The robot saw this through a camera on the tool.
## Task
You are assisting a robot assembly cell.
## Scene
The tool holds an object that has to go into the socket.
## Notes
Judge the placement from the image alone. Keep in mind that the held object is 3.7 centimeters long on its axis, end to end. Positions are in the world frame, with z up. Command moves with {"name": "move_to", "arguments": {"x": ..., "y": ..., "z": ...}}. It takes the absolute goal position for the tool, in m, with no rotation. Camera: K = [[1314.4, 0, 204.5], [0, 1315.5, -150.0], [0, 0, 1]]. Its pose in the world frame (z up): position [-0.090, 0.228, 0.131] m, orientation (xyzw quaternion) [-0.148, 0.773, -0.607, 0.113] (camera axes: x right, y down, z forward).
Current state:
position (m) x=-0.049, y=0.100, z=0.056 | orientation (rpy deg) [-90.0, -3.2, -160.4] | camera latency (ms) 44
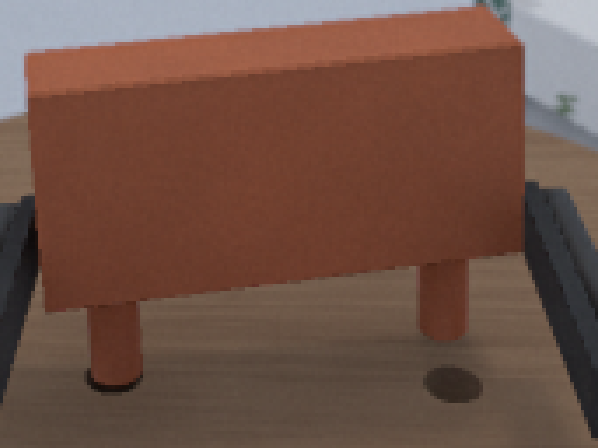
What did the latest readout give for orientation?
[-90.0, -3.2, -160.4]
